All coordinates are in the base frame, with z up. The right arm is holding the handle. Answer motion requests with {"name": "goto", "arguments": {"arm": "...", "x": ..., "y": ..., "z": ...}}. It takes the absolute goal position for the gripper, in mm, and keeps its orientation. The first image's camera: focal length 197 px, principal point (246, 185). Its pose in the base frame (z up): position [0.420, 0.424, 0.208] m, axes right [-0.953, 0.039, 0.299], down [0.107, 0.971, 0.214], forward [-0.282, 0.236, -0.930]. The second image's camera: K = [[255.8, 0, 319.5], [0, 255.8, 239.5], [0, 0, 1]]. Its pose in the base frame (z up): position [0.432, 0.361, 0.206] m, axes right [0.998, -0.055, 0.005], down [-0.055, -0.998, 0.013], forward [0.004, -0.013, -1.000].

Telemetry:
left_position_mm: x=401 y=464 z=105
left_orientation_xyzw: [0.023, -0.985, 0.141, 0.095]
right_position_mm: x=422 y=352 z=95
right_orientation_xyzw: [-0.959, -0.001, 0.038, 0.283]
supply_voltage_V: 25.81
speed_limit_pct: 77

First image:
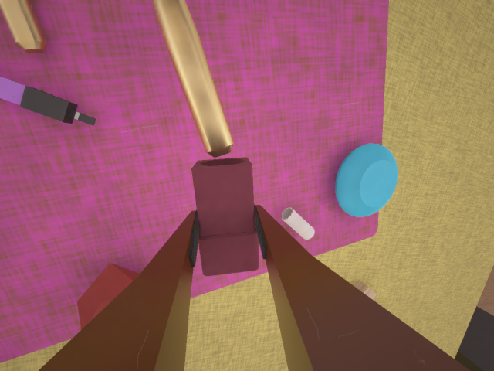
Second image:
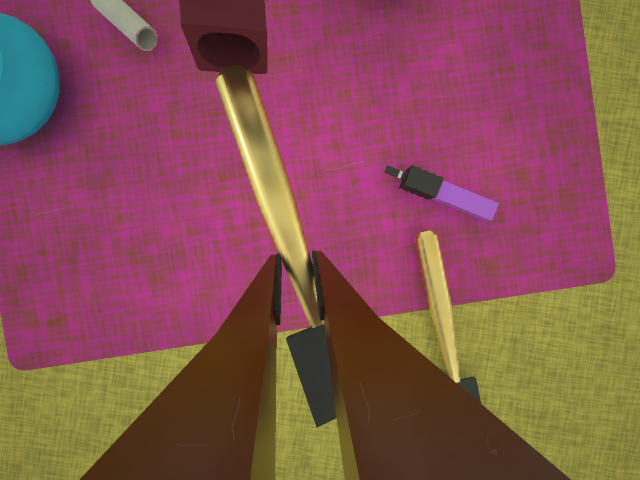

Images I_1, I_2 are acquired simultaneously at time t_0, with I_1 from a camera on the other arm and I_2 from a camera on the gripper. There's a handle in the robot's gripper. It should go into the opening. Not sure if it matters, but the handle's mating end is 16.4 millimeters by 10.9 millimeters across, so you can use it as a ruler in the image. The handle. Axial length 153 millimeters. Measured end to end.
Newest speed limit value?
77%

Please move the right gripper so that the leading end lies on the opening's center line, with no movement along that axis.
{"name": "goto", "arguments": {"arm": "right", "x": 423, "y": 352, "z": 101}}
